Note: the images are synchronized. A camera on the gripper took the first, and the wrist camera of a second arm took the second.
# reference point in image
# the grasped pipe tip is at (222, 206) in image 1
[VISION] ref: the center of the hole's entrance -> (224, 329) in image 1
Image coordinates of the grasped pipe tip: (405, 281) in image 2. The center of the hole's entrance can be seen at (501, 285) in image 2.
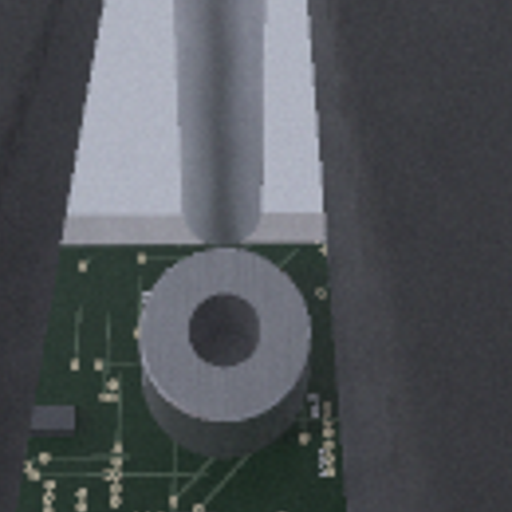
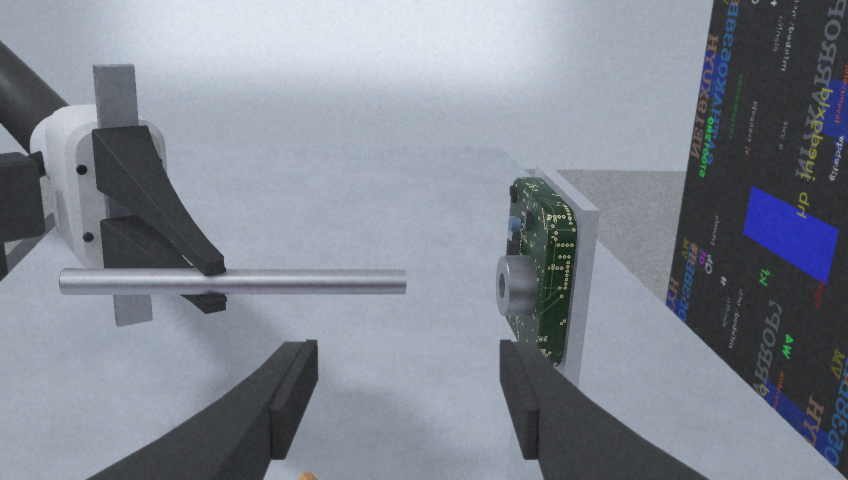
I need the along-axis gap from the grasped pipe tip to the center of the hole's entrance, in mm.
37.6 mm
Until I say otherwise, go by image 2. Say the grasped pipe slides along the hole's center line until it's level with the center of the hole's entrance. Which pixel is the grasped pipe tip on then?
(499, 281)
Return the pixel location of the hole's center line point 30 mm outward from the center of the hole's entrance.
(425, 285)
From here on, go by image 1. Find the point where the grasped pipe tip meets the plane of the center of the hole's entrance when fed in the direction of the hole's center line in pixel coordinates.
(224, 358)
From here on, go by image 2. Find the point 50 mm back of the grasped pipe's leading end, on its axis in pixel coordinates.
(274, 281)
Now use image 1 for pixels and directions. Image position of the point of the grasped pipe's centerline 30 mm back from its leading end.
(219, 57)
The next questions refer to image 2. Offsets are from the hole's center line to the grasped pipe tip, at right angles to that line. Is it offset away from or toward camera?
Away
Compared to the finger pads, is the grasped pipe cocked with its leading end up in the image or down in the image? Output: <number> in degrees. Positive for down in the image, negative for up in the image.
0
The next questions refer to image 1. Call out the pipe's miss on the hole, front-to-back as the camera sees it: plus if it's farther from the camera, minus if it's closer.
-3.9 mm
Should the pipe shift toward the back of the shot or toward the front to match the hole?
Toward the back
